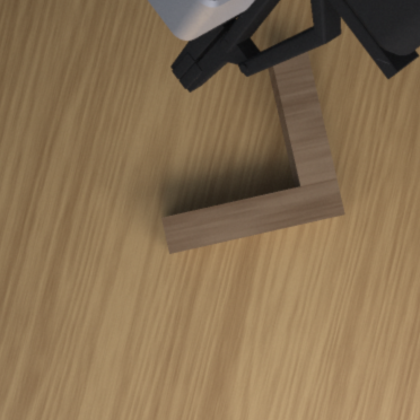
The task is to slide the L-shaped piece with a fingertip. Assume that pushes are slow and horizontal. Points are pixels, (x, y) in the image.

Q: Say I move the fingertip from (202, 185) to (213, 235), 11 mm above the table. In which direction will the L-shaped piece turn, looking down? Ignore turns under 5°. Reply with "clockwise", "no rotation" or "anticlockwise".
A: anticlockwise
